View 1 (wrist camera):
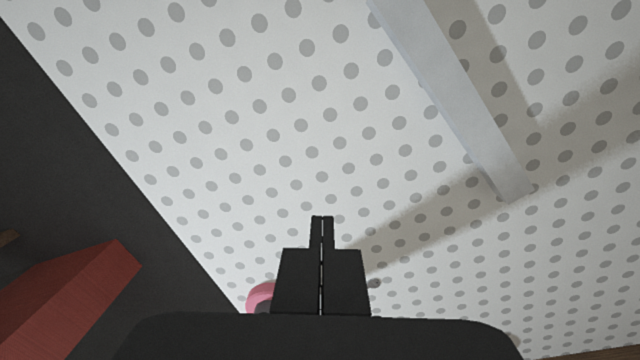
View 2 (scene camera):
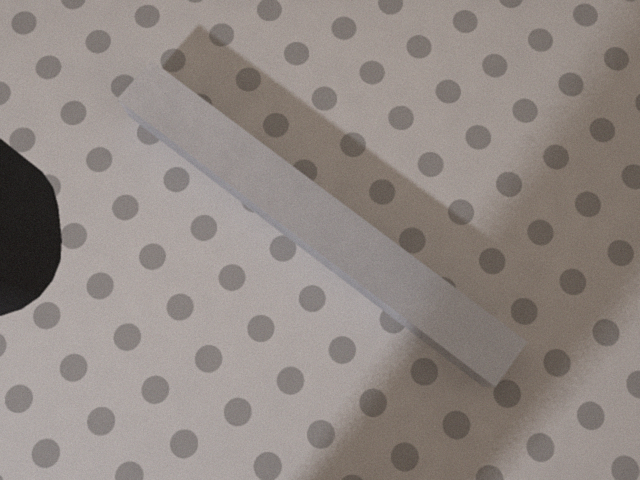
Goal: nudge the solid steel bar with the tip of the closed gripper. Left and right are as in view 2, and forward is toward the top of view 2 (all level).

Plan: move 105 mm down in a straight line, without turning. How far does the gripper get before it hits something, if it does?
All the way
